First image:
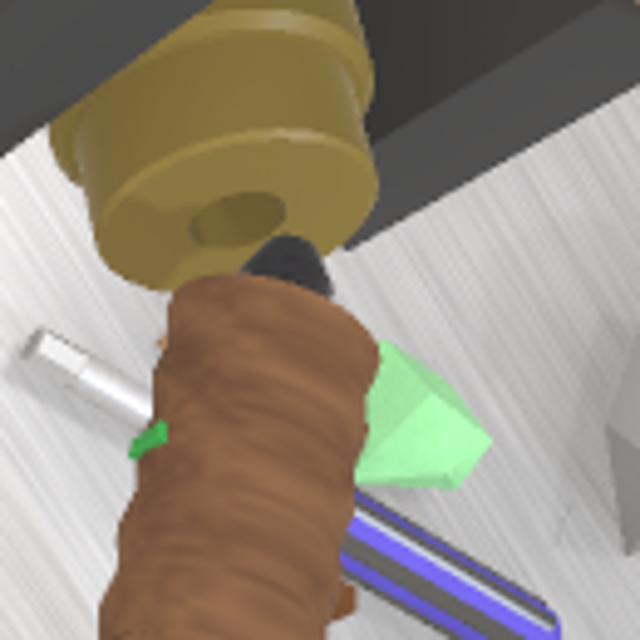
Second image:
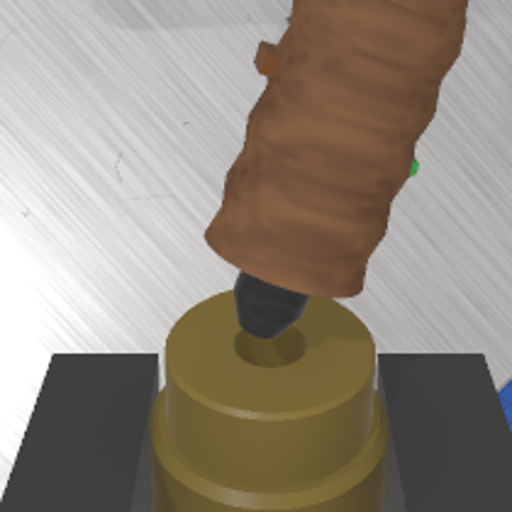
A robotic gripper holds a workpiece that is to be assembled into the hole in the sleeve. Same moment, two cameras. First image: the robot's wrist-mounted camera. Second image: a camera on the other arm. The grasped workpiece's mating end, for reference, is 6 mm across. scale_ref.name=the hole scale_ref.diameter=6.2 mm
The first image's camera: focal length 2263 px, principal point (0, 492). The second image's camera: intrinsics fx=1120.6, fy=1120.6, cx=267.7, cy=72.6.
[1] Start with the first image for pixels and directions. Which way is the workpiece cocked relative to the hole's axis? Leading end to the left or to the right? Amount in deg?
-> 20° right
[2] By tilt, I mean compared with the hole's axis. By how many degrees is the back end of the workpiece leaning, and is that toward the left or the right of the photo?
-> 20°, toward the left.
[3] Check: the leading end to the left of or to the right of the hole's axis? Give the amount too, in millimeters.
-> 2.7 mm right
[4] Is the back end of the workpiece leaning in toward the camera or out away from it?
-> toward
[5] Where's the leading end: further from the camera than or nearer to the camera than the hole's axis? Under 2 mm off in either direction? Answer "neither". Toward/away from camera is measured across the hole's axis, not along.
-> neither
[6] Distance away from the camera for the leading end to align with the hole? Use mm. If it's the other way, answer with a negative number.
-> 1.0
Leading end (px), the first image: (291, 252)
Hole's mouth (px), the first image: (237, 221)
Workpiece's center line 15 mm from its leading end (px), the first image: (249, 461)
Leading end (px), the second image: (257, 327)
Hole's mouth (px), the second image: (270, 343)
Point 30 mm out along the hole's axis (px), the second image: (275, 10)
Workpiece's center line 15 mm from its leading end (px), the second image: (323, 160)
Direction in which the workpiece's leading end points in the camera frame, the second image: [-0.34, 0.91, 0.22]
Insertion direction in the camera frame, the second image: [-0.01, 0.91, 0.41]
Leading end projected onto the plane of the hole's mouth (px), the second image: (257, 364)
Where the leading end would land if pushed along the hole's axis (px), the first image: (278, 201)
